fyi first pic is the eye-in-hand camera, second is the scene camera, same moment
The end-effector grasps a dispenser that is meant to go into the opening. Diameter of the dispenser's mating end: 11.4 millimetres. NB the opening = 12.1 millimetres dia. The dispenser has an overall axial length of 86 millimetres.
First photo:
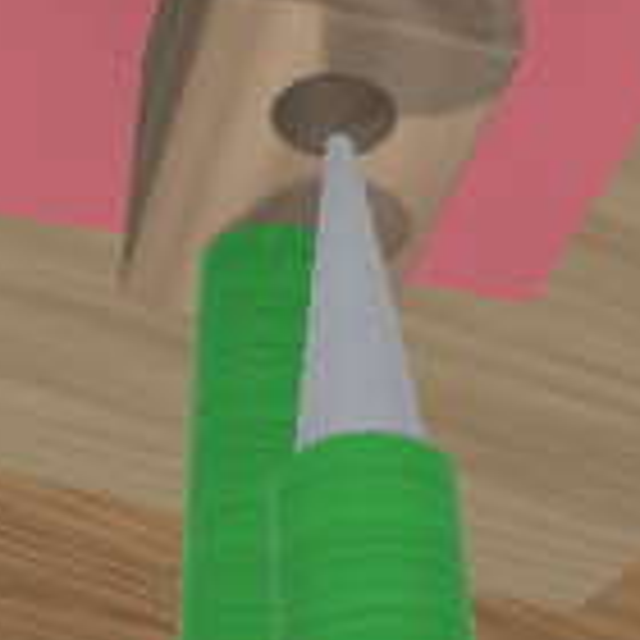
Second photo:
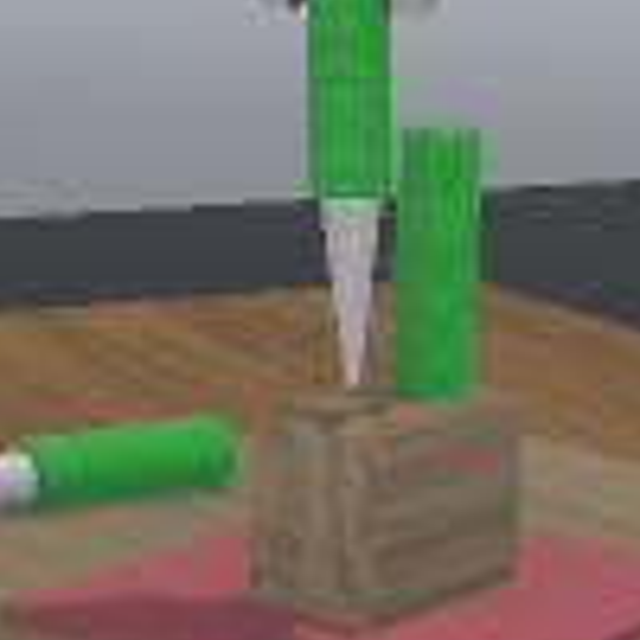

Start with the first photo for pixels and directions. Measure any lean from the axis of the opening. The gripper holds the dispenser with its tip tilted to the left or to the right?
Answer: The tip is tilted to the left.

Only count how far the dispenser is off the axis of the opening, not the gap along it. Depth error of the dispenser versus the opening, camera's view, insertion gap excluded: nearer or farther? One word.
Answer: nearer
